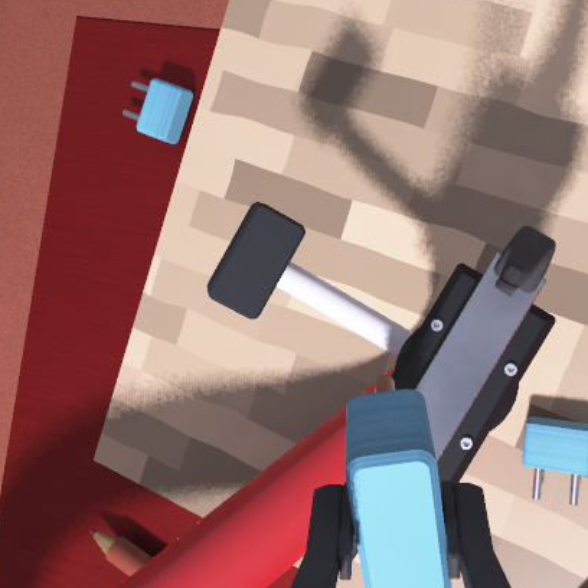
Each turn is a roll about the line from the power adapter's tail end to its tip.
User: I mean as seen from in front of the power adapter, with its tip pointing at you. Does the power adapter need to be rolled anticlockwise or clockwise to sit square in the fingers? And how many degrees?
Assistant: Anticlockwise, 6°
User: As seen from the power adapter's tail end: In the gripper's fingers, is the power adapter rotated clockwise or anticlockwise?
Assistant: Anticlockwise
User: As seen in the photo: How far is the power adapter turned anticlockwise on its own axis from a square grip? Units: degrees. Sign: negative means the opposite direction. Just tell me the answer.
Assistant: 6
